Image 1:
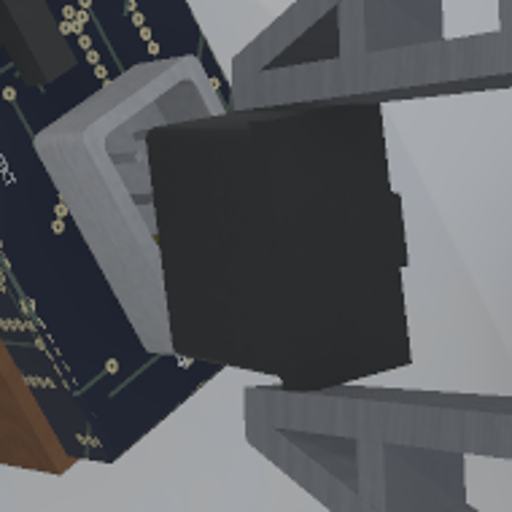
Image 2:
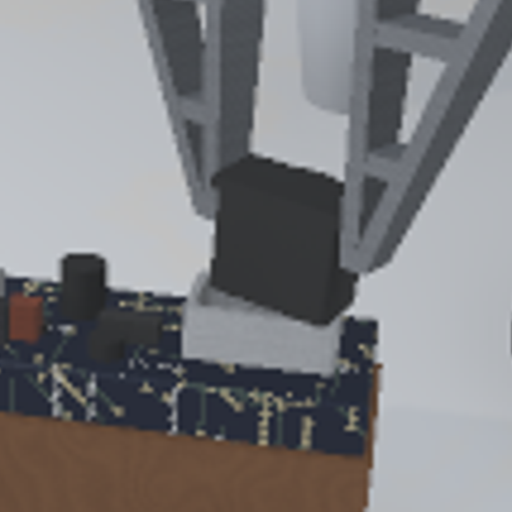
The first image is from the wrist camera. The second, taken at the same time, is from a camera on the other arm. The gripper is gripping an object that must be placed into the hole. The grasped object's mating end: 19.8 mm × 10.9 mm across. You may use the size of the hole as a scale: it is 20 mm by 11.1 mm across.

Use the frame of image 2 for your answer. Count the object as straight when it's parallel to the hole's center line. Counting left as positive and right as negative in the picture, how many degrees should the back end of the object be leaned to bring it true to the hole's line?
2°

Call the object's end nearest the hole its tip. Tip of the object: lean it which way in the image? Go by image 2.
Right

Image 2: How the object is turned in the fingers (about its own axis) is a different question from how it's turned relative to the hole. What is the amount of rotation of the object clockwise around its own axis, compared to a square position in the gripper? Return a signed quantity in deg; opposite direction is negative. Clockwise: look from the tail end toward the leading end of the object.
-9

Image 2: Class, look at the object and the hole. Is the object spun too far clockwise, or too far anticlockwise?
clockwise

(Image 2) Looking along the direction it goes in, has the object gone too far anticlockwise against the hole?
No

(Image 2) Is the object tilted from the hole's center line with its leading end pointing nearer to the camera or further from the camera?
Further

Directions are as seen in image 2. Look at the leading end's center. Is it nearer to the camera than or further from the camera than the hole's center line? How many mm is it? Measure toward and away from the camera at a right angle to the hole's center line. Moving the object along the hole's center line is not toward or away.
1.1 mm nearer

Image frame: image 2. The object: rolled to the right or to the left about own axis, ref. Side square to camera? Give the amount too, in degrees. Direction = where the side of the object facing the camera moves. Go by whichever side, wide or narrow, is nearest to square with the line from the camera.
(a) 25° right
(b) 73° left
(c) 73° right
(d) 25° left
d
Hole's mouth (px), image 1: [198, 205]
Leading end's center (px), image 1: [209, 232]
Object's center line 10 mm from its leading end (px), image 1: [278, 239]
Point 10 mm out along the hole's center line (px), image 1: [268, 201]
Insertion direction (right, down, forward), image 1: [-0.52, 0.09, 0.85]
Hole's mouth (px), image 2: [266, 297]
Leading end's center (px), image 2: [281, 295]
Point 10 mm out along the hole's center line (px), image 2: [271, 235]
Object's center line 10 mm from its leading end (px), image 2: [289, 235]
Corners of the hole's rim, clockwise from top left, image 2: [207, 275], [335, 290], [330, 320], [194, 304]
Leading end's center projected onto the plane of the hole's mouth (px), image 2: [280, 301]
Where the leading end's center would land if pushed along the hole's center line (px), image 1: [203, 232]

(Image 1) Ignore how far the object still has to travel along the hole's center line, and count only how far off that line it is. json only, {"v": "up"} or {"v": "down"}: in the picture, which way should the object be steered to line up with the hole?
{"v": "up"}

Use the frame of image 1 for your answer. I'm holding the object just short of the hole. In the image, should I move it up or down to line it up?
up

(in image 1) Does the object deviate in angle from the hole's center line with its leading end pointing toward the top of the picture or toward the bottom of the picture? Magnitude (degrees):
4° up

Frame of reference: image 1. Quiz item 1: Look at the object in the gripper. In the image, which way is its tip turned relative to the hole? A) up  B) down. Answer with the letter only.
A

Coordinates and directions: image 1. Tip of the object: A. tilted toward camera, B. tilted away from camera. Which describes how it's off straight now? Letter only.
B
